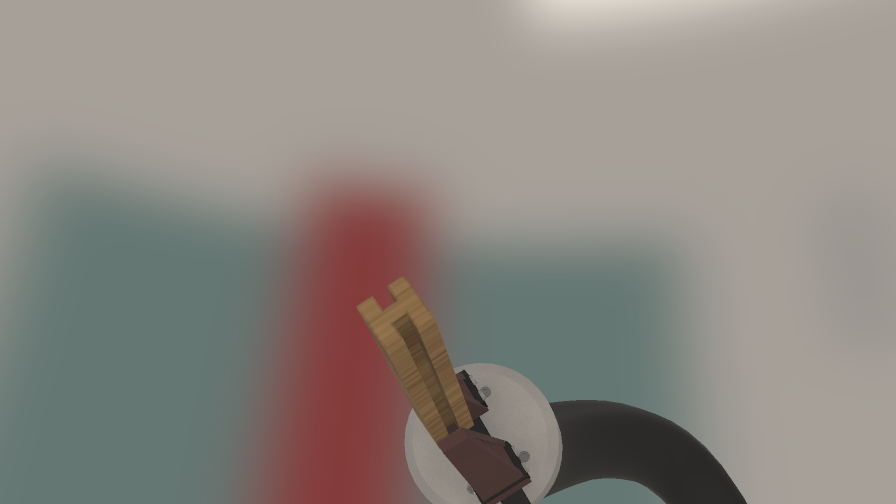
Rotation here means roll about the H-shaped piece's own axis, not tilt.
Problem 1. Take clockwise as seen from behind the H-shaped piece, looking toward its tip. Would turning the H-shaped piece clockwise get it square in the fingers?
No
